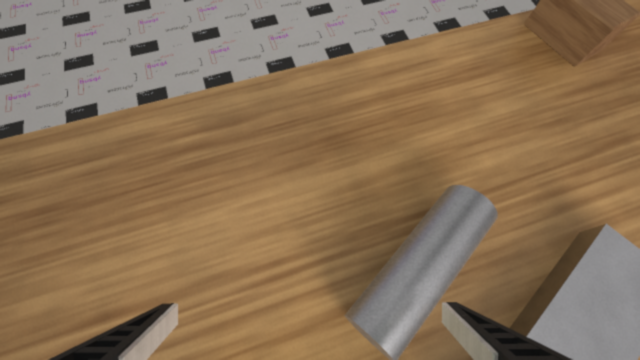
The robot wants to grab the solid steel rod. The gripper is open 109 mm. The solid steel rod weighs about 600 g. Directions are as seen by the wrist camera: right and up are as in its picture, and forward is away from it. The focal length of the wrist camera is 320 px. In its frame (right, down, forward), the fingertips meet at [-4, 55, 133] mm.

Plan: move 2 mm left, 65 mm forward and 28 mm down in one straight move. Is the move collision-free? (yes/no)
no

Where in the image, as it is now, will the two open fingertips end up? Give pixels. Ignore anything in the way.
[222, 315] and [398, 314]

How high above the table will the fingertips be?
-21 mm

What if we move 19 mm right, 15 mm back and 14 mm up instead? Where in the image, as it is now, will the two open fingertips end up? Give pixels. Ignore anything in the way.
[212, 291] and [508, 290]

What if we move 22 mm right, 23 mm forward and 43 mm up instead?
[245, 204] and [468, 204]

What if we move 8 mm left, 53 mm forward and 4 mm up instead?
[205, 268] and [393, 268]
